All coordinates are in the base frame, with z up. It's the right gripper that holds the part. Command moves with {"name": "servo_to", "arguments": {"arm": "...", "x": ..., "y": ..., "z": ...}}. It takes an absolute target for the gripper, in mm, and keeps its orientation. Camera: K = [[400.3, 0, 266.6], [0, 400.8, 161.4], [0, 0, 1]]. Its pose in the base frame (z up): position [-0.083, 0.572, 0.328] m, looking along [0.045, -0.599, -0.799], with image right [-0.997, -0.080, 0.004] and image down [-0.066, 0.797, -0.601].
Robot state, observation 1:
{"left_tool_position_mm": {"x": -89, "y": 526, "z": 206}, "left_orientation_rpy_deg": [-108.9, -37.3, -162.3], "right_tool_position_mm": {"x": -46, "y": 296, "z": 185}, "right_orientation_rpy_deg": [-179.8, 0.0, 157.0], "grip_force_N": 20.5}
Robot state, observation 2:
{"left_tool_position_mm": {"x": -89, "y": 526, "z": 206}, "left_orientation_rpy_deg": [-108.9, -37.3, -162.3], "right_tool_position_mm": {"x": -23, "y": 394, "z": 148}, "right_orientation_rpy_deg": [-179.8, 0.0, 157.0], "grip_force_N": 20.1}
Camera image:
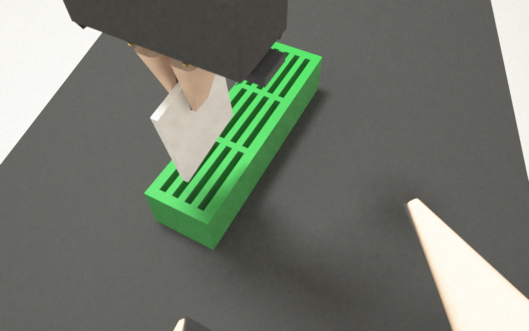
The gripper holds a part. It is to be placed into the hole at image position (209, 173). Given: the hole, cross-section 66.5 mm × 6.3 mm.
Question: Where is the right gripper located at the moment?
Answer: {"x": -23, "y": 394, "z": 148}

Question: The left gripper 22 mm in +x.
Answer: {"name": "servo_to", "arguments": {"arm": "left", "x": -67, "y": 526, "z": 206}}

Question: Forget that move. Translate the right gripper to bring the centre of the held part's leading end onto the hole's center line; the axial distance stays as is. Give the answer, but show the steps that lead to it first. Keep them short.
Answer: Now at {"x": -23, "y": 394, "z": 148}
Move by {"x": 6, "y": -8, "z": 0}
x: -23 + 6 = -17
y: 394 - 8 = 386
z: 148 + 0 = 148
Answer: {"name": "servo_to", "arguments": {"arm": "right", "x": -17, "y": 386, "z": 148}}

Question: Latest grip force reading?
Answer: 20.1 N
